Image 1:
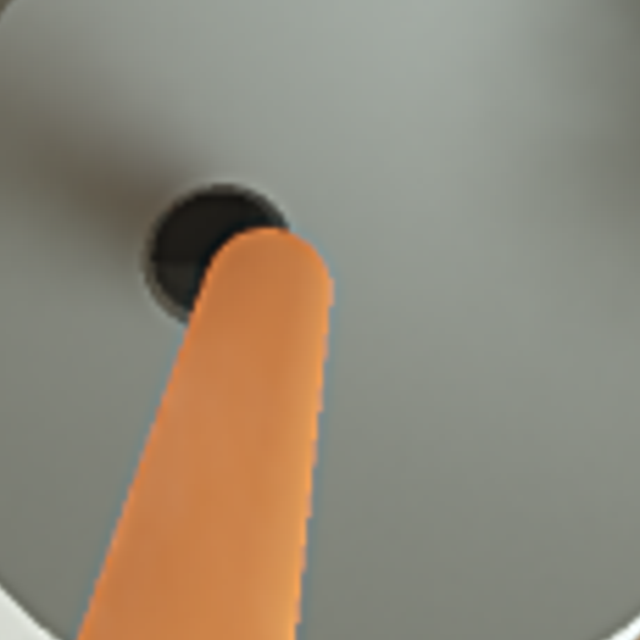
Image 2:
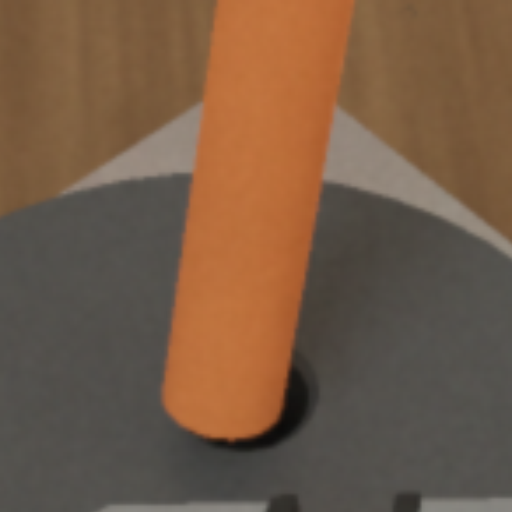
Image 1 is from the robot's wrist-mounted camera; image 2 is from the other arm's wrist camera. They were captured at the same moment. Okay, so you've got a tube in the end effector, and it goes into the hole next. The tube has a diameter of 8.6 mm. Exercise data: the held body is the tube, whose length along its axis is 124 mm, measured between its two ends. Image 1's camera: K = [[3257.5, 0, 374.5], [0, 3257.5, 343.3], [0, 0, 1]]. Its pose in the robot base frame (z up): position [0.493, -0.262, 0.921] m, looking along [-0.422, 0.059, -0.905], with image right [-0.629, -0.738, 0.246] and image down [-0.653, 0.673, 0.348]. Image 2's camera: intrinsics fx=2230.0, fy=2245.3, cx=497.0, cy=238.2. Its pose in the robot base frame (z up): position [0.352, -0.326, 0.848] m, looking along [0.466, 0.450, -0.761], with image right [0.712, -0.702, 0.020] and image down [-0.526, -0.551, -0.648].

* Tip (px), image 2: [222, 399]
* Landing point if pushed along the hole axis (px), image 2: [225, 425]
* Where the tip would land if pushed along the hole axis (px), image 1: [258, 276]
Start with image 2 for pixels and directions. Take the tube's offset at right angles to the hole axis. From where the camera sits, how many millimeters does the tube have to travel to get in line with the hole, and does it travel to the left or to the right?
1.9 mm, to the right
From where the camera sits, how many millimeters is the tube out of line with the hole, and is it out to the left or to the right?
1.9 mm, to the left
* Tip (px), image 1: [267, 291]
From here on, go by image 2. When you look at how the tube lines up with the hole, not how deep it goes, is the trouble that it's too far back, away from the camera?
No
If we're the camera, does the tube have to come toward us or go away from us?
away from us
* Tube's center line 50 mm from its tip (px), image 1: [233, 441]
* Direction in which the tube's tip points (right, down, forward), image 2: [-0.19, 0.81, 0.55]
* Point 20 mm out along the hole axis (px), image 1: [282, 360]
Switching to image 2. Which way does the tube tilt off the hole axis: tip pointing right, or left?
Left
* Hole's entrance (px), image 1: [218, 257]
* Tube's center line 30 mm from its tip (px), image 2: [279, 38]
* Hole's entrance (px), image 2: [247, 393]
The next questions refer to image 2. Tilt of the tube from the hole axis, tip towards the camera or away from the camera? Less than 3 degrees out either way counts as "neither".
Towards
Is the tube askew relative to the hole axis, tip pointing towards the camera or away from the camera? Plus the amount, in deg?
Towards, 13 degrees
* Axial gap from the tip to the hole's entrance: 3.1 mm
